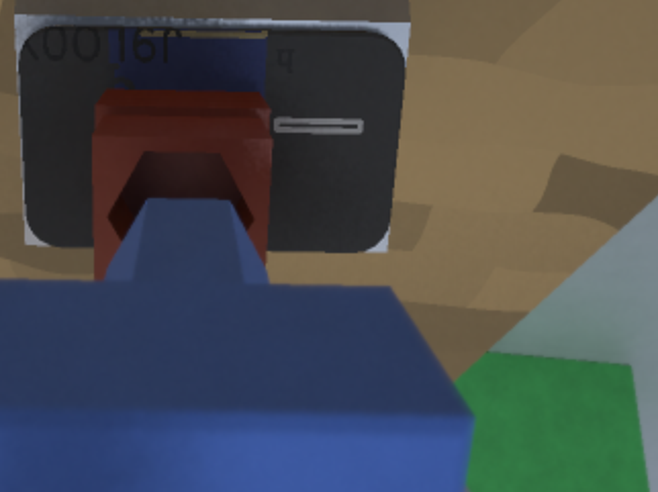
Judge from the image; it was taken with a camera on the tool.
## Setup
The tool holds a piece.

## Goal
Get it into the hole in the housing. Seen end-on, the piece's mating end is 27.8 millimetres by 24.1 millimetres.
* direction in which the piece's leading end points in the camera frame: [0.00, -0.42, 0.91]
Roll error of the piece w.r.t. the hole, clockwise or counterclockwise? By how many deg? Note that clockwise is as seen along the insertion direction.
0°
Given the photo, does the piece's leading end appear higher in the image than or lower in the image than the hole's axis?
lower
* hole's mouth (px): [180, 218]
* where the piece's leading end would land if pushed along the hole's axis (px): [186, 229]
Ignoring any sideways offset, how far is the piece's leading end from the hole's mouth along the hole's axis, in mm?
Can't tell exactly when looking along the axis: probably 25 to 47 mm. A look from the side would help.
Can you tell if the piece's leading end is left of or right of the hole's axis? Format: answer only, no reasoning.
right
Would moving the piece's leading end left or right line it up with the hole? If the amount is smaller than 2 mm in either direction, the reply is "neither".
neither
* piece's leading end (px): [187, 268]
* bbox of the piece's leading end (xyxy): [112, 198, 261, 334]
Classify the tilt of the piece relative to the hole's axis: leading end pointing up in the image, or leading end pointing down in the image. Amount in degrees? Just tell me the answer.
0°
